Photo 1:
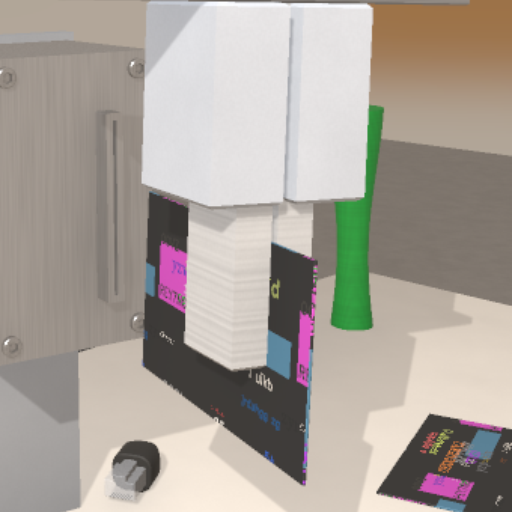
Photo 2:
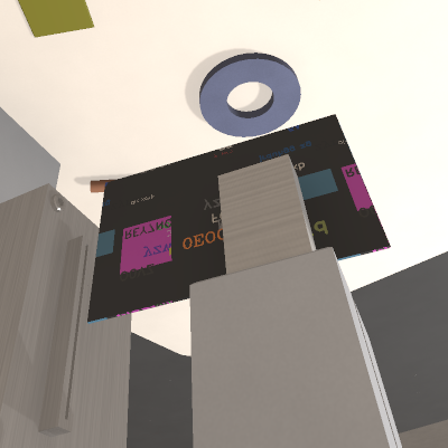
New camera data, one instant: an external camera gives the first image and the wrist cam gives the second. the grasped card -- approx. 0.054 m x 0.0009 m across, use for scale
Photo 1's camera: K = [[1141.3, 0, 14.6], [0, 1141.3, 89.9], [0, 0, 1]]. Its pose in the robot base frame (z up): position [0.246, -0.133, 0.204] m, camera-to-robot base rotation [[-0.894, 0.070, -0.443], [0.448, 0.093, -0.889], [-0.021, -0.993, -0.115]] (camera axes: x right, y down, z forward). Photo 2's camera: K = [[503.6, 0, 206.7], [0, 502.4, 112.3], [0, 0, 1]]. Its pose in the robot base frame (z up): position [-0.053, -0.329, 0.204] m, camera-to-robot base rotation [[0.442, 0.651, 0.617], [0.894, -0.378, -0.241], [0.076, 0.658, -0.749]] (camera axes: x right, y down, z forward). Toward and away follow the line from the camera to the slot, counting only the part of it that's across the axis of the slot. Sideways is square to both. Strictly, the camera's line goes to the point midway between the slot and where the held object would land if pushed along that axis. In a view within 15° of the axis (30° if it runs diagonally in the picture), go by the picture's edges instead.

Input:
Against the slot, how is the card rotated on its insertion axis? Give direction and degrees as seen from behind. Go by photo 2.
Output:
Clockwise 3°

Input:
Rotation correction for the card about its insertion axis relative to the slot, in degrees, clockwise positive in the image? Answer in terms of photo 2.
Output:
-3

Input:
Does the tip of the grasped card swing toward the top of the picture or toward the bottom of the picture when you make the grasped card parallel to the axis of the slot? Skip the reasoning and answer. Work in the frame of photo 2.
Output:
down

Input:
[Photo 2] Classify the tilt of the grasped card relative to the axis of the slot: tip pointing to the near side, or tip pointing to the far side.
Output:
near side

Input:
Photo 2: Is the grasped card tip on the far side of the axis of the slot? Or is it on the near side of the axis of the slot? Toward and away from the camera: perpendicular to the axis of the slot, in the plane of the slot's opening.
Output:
far side

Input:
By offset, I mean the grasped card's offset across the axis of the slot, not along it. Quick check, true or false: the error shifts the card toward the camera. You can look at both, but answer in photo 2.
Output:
False

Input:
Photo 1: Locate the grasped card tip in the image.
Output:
[146, 279]

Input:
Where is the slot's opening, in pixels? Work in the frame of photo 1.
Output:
[115, 208]

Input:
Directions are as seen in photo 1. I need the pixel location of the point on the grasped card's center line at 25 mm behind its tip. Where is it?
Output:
[185, 301]

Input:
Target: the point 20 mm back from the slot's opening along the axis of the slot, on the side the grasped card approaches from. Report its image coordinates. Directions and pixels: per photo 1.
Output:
[151, 221]

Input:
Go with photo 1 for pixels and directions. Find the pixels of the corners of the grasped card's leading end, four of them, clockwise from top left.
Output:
[148, 195], [151, 195], [144, 360], [142, 361]

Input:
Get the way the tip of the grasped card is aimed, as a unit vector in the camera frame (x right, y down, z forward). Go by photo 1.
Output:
[-0.34, -0.10, 0.94]

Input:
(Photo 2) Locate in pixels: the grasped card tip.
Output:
[97, 244]

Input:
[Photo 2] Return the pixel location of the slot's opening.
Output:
[78, 320]

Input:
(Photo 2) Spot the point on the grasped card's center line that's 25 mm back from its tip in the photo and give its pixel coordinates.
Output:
[169, 224]

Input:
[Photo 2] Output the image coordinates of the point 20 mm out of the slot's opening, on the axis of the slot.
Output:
[134, 301]

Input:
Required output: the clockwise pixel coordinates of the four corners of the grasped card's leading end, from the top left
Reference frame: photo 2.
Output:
[104, 185], [105, 187], [88, 319], [87, 317]

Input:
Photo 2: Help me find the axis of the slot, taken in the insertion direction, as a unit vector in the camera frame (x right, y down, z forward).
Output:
[-0.89, 0.38, 0.24]

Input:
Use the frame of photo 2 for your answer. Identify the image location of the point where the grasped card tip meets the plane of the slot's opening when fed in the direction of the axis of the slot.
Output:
[75, 252]

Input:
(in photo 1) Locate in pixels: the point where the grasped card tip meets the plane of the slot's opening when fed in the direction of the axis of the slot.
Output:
[131, 272]
